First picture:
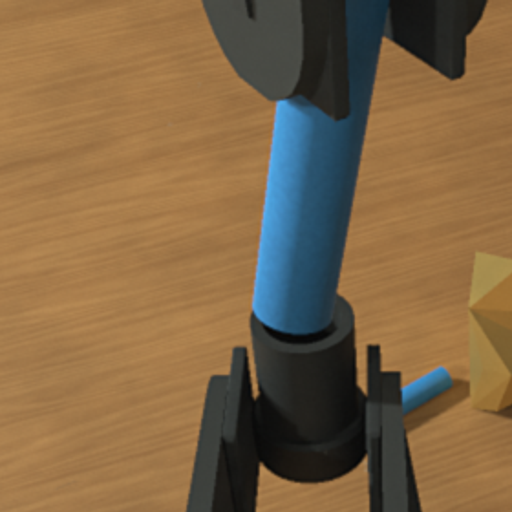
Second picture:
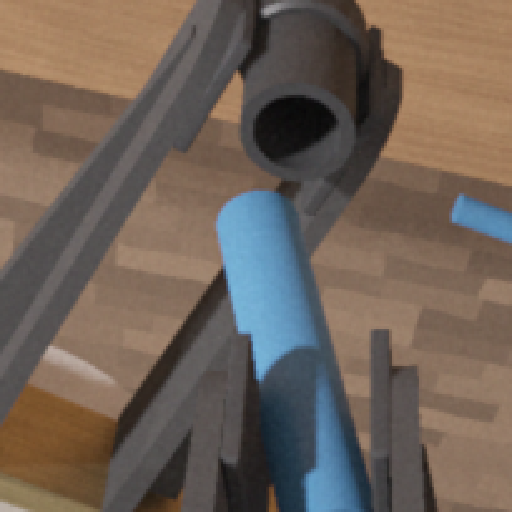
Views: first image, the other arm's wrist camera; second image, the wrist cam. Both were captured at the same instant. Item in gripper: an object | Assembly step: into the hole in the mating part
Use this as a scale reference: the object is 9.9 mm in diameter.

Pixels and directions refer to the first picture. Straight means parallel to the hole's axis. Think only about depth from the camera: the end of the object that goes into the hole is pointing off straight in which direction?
Toward the camera

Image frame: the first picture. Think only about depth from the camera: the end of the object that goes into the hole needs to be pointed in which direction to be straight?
Away from the camera

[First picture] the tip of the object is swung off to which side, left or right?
left

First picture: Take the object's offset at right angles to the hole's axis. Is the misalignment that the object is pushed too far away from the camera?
No

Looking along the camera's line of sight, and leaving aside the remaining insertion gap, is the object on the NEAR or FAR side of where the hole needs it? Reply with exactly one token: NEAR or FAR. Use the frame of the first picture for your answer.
NEAR

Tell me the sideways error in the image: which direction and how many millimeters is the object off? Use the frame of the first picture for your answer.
Left, 1.0 mm
